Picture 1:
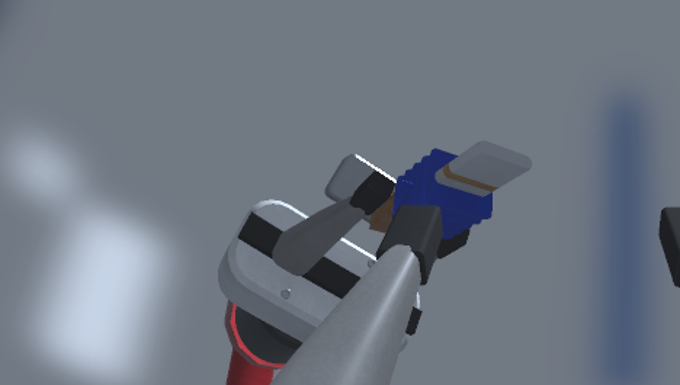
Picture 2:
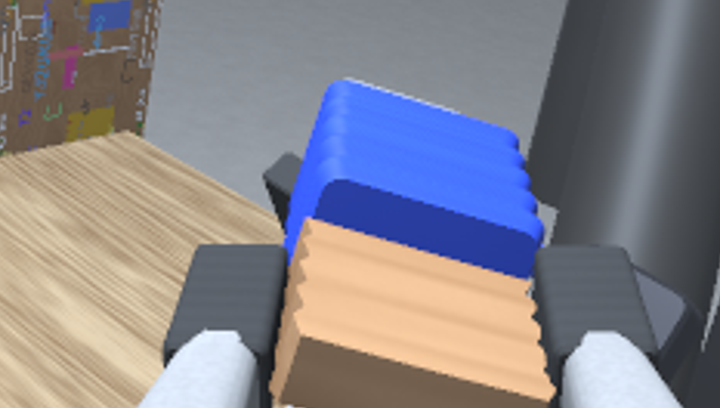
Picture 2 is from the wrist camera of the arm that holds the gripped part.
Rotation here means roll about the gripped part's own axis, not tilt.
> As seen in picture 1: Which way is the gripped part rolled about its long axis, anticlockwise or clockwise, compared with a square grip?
anticlockwise
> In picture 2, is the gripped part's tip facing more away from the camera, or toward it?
away
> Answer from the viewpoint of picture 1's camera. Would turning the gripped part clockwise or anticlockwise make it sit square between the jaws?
clockwise
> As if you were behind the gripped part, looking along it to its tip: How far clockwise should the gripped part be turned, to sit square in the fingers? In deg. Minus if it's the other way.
-18.1
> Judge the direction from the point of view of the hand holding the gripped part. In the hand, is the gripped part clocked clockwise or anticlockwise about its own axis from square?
clockwise
